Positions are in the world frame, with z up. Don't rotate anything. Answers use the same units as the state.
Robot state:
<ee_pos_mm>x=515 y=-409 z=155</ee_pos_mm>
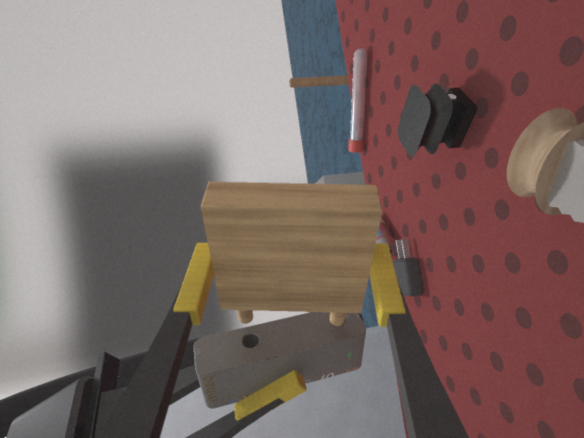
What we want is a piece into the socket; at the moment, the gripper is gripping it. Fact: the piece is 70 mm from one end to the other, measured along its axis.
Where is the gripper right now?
x=515 y=-409 z=155
